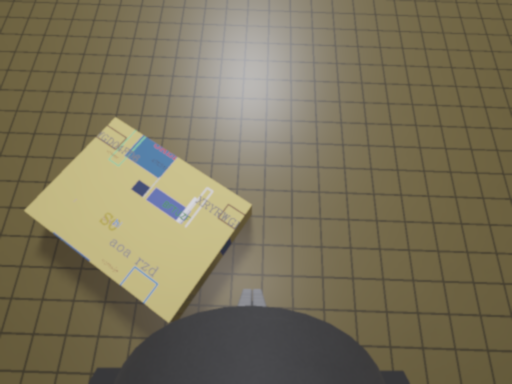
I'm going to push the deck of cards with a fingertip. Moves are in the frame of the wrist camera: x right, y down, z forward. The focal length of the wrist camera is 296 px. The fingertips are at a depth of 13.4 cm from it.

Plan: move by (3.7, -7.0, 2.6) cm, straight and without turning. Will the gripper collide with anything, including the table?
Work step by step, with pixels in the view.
Path of the gripper's tip: (252, 295) to (321, 148)
Height above the table: 1.1 cm to 1.1 cm
Nothing is in the way.
Answer: No.
